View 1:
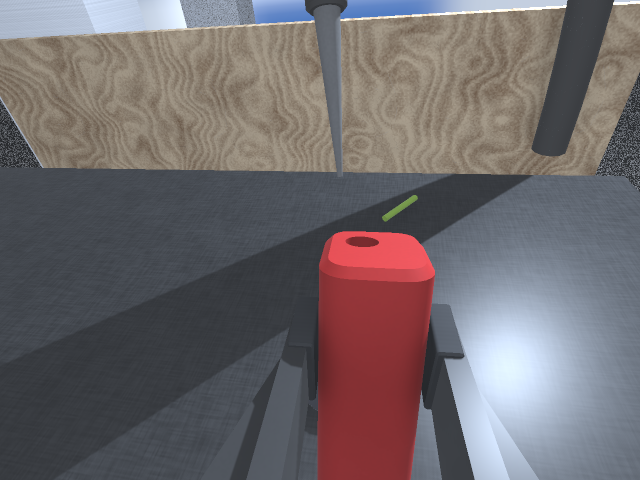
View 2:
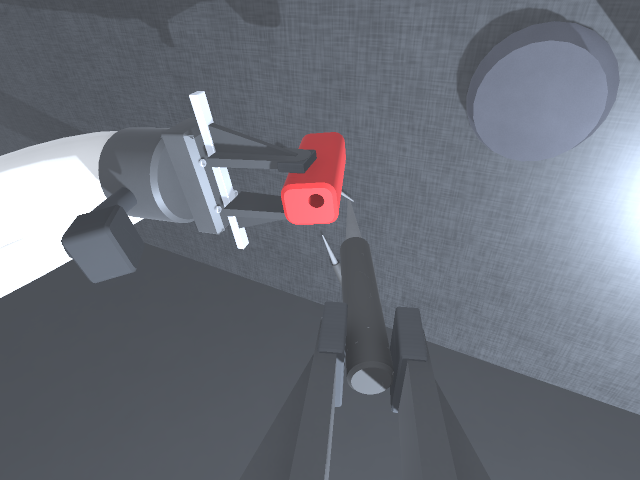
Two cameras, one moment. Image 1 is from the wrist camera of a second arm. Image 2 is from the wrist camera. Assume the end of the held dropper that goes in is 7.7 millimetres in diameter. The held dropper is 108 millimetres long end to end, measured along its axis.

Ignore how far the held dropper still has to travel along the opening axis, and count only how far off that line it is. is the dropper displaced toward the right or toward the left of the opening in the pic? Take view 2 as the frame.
toward the right

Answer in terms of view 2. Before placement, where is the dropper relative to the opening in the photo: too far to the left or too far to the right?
It's too far to the right.

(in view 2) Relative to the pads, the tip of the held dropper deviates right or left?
left

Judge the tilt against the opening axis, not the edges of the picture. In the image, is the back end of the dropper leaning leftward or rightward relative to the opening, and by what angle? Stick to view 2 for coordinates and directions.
Rightward, 4°

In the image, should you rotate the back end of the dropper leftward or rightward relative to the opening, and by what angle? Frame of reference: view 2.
Leftward, 4°

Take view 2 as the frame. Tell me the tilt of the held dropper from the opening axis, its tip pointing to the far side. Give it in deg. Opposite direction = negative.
8

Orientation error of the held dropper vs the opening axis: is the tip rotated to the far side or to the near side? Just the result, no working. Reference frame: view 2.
far side

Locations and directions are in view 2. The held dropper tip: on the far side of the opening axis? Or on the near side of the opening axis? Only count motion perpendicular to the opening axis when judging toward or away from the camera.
near side
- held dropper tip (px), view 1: x=340, y=176
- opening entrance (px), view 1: x=362, y=241
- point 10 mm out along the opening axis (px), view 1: x=363, y=204
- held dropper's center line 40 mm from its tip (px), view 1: x=328, y=33
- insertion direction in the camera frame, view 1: [-0.01, 0.95, 0.32]
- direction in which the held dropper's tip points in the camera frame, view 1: [0.09, 0.97, 0.20]
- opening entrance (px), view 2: x=316, y=201
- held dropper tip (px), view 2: x=349, y=201
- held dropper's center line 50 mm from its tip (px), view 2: x=355, y=254
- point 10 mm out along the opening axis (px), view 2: x=313, y=210
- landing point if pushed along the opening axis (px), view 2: x=350, y=187
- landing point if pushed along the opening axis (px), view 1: x=338, y=221
